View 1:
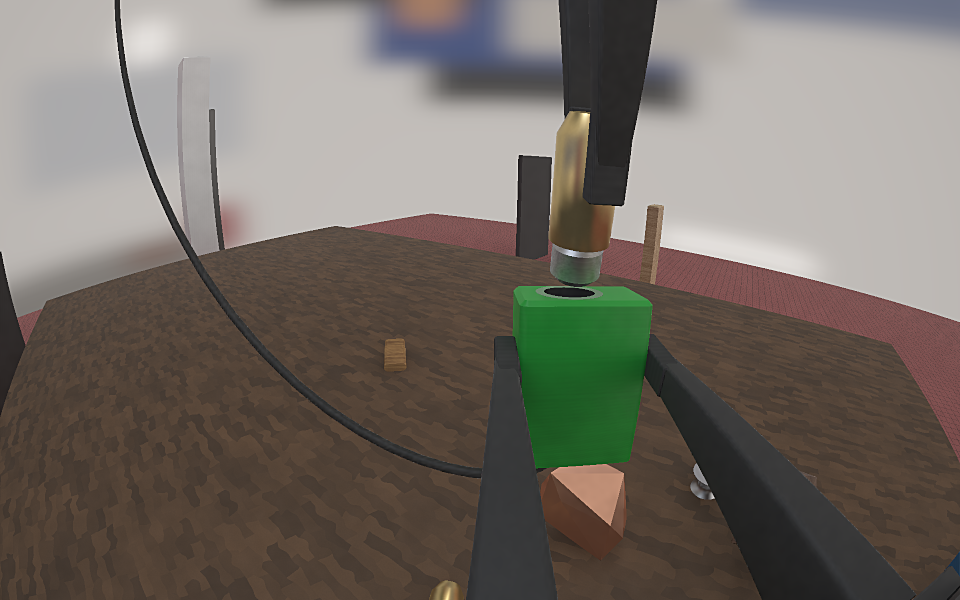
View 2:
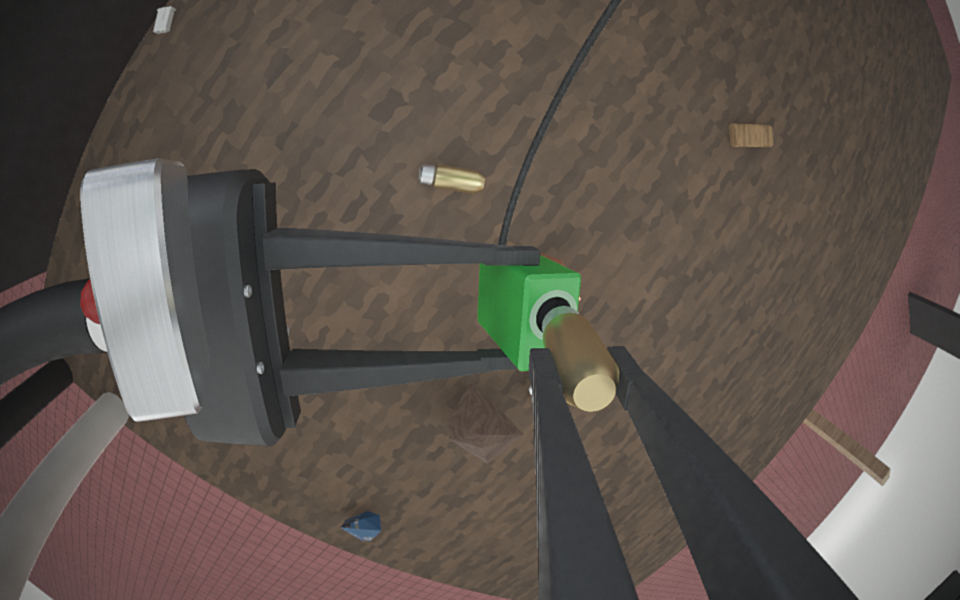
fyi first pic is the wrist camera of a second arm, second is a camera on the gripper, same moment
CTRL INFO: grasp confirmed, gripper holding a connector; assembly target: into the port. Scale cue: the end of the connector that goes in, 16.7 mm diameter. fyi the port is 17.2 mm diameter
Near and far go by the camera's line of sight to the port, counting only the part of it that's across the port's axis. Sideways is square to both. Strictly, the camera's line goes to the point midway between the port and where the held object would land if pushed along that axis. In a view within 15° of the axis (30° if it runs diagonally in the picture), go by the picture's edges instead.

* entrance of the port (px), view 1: (569, 292)
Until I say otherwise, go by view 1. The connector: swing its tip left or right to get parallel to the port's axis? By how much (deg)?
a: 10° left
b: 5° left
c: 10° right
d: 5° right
d
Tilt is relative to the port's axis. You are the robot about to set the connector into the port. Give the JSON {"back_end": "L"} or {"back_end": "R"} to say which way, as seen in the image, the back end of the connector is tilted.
{"back_end": "R"}
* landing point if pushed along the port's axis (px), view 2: (556, 319)
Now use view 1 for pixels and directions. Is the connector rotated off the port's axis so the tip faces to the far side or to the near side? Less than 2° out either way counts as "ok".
far side
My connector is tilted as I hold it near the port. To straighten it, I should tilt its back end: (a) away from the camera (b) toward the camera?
a
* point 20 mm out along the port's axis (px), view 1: (571, 232)
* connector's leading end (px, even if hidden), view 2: (561, 322)
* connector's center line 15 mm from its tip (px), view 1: (579, 237)
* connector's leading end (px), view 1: (573, 278)
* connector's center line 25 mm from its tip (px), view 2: (574, 349)
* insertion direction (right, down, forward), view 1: [0.00, 0.98, 0.22]
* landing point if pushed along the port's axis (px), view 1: (573, 291)
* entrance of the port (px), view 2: (554, 316)
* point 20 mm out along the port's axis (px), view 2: (578, 334)
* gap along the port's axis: 4.3 mm
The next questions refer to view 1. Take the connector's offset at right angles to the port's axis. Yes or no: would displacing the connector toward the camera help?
Yes
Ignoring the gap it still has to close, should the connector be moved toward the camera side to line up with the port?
Yes
